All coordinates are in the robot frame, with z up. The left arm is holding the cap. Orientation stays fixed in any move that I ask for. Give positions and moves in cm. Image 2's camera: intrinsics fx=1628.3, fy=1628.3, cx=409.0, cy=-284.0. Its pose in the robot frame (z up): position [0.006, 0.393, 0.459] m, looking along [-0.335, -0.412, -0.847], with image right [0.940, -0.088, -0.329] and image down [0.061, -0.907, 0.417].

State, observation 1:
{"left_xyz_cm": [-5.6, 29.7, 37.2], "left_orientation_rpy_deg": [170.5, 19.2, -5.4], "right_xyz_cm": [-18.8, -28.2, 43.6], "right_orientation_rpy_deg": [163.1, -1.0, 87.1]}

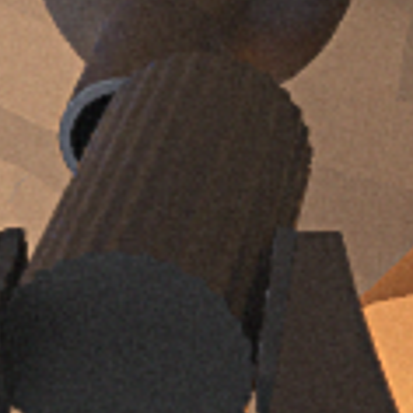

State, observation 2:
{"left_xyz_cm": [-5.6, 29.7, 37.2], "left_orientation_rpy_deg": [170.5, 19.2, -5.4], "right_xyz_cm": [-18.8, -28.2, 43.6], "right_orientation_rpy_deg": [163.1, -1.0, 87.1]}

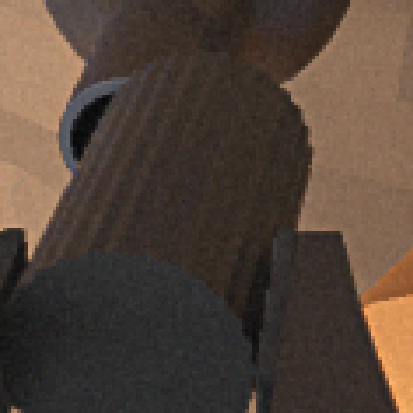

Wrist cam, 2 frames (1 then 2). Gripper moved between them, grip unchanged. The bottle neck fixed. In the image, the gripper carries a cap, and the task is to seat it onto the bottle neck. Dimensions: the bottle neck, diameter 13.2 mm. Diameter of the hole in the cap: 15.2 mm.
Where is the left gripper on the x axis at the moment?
-5.6 cm
